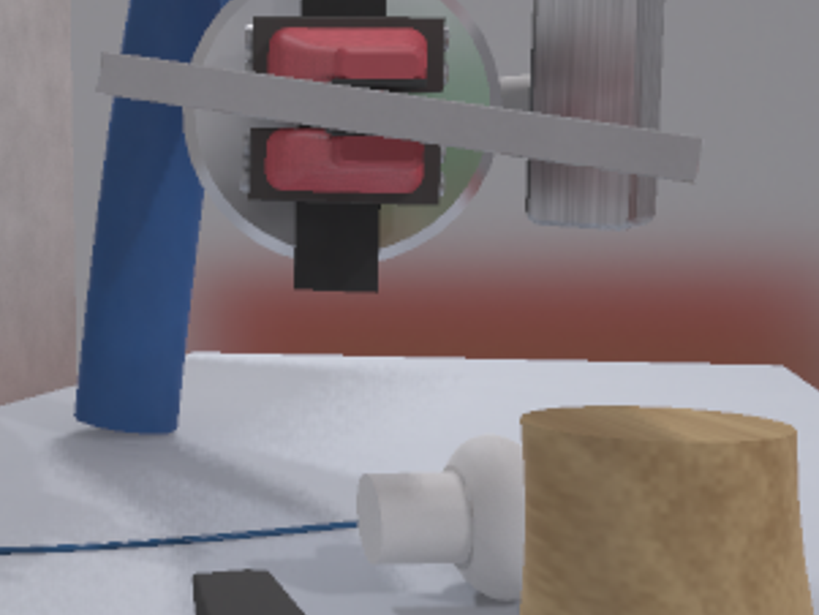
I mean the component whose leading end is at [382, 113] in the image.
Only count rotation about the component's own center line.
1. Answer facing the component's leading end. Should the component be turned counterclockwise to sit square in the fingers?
Yes

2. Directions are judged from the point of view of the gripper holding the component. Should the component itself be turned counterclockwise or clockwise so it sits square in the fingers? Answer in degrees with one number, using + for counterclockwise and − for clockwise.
-8

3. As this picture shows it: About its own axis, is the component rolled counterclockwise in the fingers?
No
